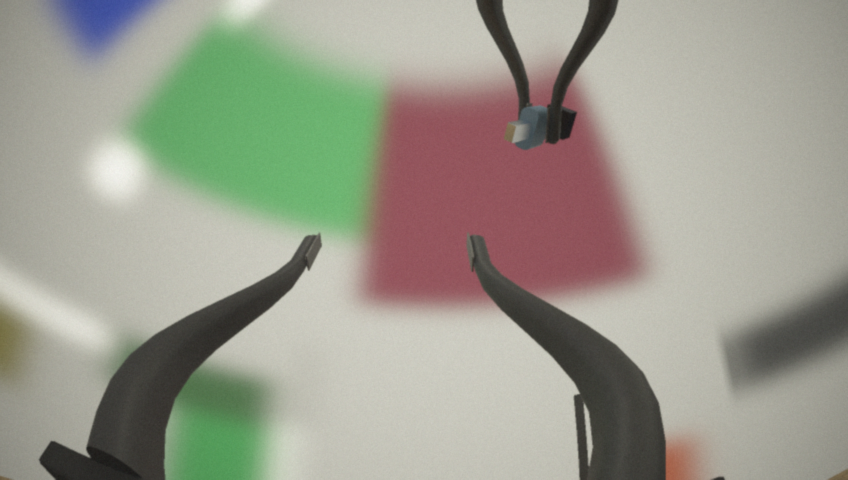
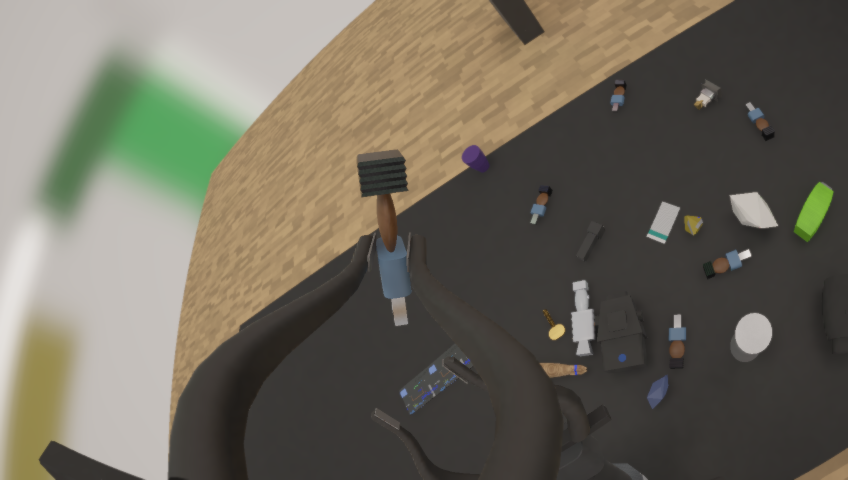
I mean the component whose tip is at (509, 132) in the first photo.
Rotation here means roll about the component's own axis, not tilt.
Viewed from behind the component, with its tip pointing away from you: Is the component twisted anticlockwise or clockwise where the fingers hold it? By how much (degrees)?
Anticlockwise, 10.9°
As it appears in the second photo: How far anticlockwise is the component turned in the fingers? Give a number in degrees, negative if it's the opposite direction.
10.9
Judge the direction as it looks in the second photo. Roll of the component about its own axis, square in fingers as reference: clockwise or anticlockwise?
Anticlockwise
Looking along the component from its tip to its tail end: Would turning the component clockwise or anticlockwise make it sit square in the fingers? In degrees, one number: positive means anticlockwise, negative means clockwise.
10.9
